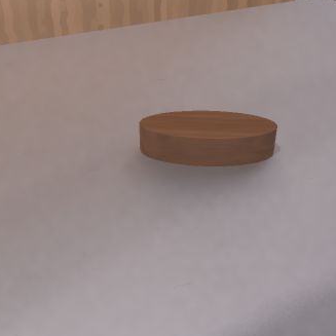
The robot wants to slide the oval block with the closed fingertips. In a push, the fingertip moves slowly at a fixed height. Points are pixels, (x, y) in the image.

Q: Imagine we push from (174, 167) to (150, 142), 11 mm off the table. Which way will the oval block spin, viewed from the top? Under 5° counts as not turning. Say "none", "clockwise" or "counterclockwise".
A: clockwise
